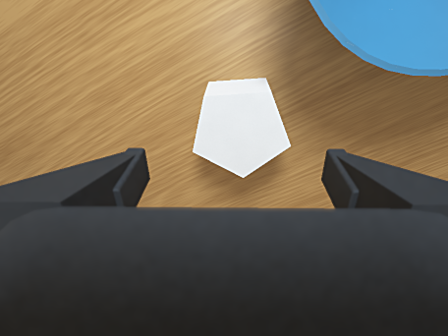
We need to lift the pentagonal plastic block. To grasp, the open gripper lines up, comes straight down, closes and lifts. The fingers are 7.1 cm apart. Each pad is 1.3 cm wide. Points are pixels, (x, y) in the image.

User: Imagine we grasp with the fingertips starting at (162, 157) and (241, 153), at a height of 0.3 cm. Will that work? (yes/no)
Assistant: no
